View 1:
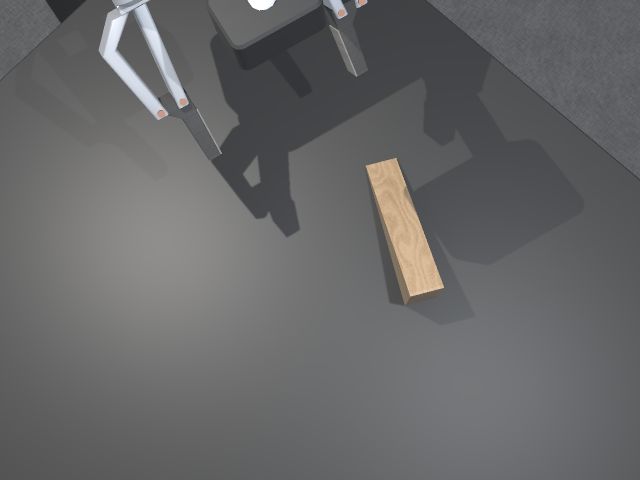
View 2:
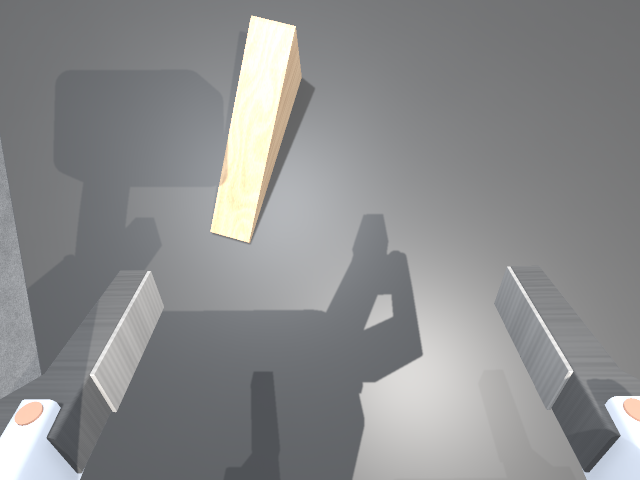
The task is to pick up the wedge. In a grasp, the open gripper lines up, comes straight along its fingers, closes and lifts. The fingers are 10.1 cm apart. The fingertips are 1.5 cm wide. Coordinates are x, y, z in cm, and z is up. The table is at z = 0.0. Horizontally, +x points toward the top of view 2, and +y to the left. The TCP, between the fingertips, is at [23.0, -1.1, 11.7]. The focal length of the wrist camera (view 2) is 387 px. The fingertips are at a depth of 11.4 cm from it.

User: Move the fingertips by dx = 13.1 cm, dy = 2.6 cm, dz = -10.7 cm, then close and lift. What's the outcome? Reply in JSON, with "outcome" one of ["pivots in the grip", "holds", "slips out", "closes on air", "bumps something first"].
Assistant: {"outcome": "holds"}

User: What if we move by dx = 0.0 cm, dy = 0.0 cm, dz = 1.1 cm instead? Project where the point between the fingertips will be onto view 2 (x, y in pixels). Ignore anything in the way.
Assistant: [327, 286]

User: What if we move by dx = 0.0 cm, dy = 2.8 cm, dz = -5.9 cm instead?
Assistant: [264, 292]
